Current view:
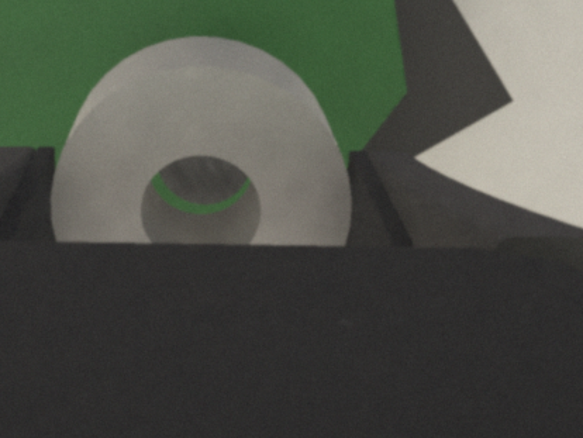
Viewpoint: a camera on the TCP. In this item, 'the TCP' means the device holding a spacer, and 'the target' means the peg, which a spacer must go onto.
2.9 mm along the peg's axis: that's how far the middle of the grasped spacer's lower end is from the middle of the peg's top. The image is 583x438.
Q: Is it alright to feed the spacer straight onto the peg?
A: No. Swing the spacer's rear end 4.3° left, pivoting on its leading end. Then push it straight on.
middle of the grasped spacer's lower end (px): (200, 165)
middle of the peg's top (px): (203, 161)
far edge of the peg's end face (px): (194, 203)
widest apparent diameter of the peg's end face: 94 px
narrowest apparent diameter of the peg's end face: 87 px
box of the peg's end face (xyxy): [157, 116, 250, 204]
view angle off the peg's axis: 20.8°
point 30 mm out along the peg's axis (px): (186, 240)
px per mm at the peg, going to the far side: 5.7
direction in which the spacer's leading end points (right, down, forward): [0.02, -0.32, 0.95]
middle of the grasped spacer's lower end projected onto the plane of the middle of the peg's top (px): (202, 159)
